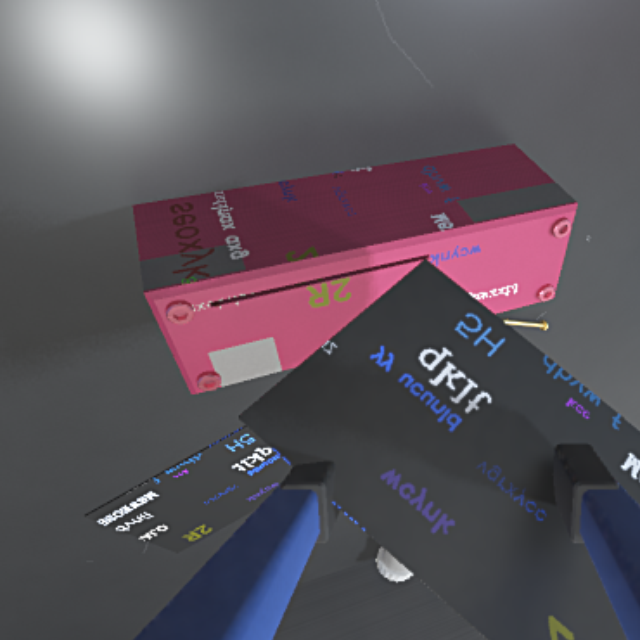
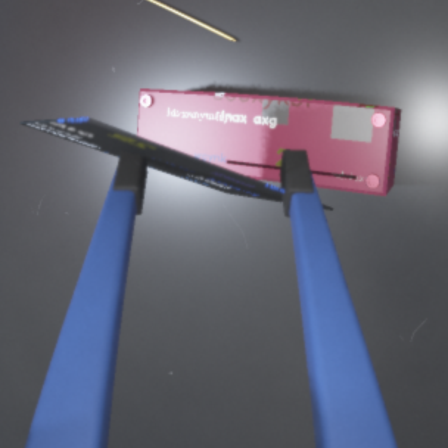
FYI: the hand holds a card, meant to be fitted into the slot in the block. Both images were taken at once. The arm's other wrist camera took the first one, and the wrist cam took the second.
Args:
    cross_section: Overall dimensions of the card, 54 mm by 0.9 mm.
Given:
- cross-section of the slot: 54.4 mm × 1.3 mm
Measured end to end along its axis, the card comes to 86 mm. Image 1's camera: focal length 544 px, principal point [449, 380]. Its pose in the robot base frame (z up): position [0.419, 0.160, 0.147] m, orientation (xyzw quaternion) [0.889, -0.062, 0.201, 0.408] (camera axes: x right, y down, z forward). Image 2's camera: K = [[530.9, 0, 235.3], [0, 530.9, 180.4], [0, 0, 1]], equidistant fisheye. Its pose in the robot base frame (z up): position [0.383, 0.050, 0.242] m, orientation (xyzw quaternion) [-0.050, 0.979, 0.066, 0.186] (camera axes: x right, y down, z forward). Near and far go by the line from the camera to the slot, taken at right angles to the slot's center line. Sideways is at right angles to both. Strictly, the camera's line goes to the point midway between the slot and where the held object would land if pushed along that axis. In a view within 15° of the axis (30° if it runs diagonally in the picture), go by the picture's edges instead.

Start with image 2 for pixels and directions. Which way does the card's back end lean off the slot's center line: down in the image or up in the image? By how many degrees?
up, 29 degrees
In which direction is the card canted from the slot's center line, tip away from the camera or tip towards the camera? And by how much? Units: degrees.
towards, 20 degrees
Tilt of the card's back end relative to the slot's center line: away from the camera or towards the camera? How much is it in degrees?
away, 20 degrees
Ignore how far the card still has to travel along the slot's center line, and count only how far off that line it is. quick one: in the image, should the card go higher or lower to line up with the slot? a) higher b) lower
a
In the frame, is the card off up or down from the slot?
down
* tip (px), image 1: [342, 328]
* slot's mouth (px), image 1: [326, 279]
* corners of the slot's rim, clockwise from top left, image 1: [214, 302], [425, 255], [425, 259], [215, 306]
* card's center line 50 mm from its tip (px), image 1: [535, 490]
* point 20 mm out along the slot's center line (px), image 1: [351, 332]
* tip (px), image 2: [275, 200]
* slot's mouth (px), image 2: [289, 169]
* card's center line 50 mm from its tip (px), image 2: [158, 159]
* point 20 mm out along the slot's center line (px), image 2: [274, 174]
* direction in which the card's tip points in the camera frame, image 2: [0.74, 0.26, 0.63]
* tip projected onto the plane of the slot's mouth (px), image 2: [295, 190]
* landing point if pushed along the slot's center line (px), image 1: [308, 254]
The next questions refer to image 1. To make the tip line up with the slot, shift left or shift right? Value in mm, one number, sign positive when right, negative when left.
1.3
